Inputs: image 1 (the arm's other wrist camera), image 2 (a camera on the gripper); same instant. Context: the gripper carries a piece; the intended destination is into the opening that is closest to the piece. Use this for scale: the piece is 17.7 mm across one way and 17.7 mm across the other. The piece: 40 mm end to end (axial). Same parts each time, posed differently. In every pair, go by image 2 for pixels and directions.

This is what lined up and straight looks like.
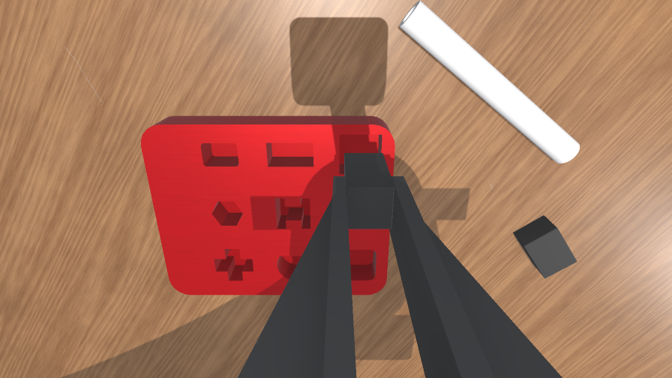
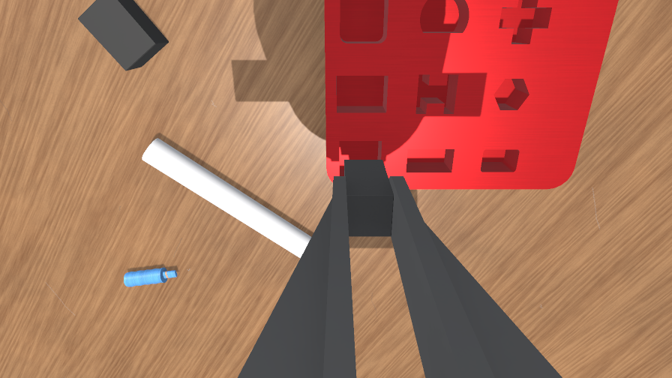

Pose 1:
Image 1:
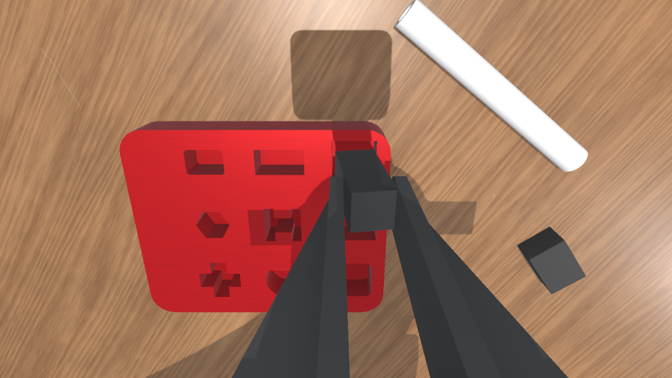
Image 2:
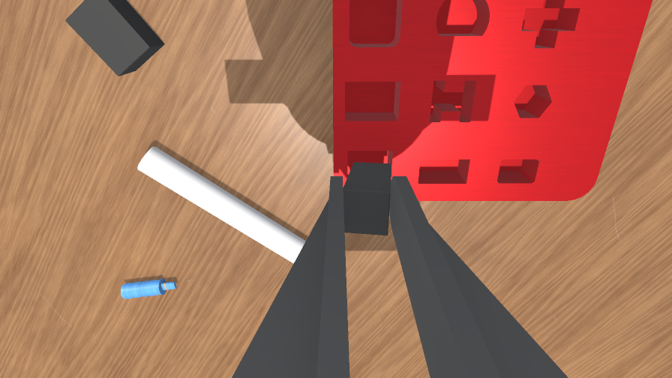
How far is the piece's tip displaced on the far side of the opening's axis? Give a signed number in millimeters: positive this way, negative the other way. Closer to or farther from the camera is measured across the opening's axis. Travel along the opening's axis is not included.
1
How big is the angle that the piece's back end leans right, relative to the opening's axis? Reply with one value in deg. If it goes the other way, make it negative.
-7
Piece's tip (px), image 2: [372, 180]
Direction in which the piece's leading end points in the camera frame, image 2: [0.15, -0.32, 0.93]

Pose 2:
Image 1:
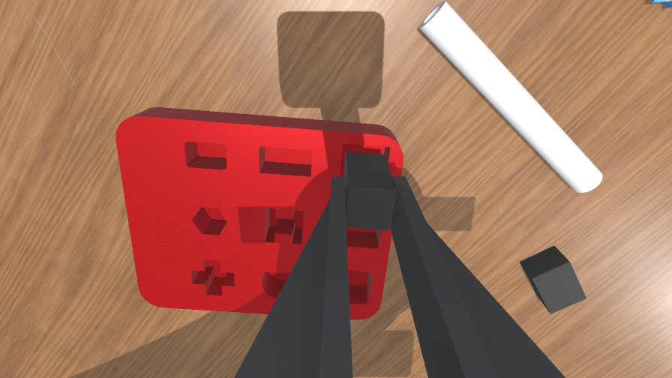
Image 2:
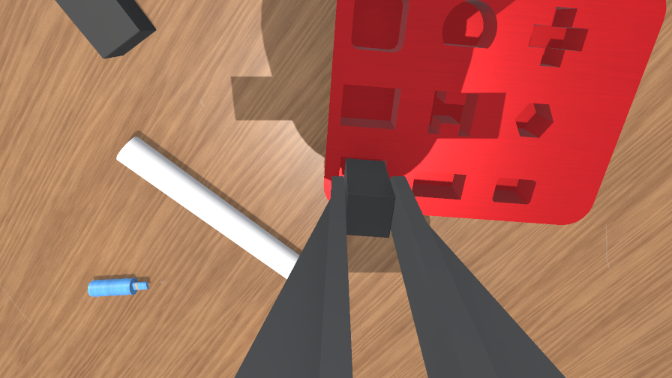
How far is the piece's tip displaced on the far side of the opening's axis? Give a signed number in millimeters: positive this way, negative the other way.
-1
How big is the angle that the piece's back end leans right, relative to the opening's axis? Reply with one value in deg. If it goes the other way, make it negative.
0
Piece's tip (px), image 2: [362, 177]
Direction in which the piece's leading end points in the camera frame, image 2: [0.00, -0.40, 0.92]

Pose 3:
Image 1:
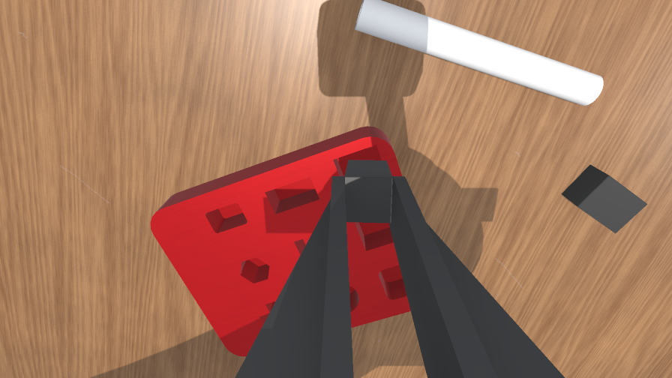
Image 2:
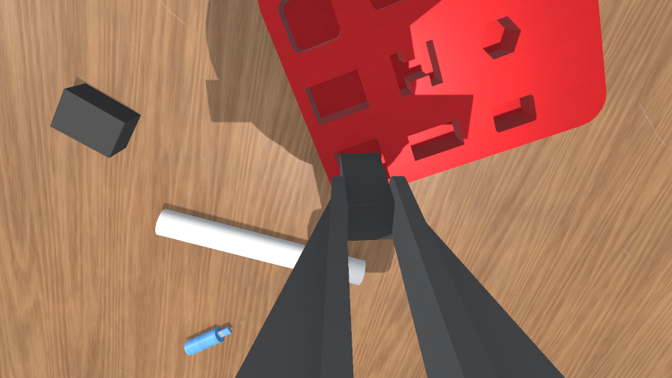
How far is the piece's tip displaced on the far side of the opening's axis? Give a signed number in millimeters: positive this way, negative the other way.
-1
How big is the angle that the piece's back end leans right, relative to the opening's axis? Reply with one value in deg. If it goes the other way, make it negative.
2
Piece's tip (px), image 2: [358, 169]
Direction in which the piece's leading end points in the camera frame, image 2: [-0.07, -0.56, 0.83]
